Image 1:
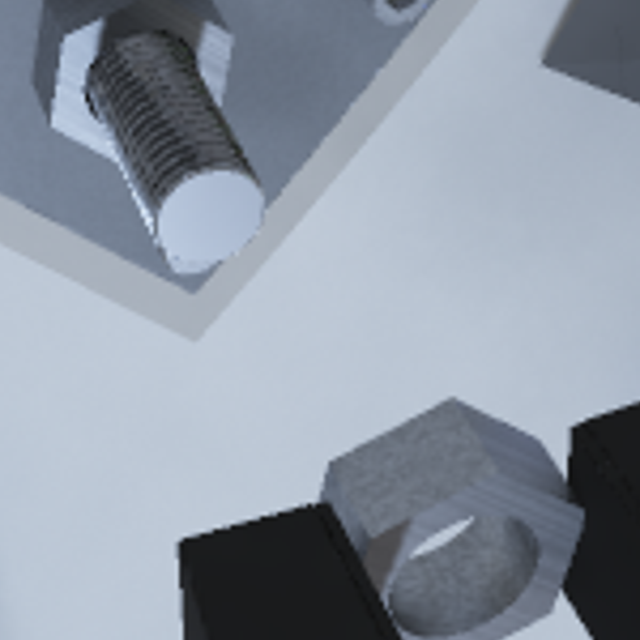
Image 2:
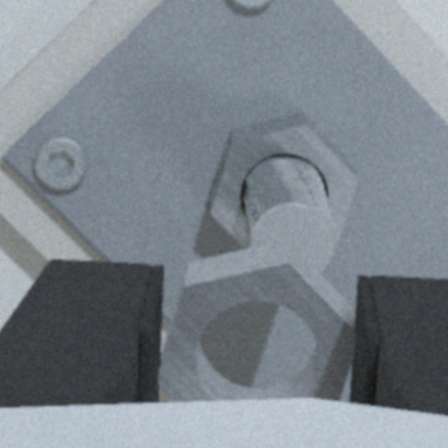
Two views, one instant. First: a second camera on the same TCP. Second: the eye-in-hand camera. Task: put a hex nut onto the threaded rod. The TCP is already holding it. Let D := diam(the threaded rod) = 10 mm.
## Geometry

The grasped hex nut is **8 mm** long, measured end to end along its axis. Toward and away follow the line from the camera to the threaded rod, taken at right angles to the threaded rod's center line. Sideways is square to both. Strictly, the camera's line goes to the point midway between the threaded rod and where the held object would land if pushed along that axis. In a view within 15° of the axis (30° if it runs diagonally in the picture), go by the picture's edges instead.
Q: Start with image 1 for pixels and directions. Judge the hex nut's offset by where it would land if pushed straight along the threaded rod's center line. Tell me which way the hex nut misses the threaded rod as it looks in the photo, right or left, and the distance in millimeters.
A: Right, 4.2 millimeters

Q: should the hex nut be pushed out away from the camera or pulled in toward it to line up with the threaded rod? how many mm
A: pulled in toward the camera, 2.9 mm

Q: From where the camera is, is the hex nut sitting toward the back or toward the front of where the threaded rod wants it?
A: back
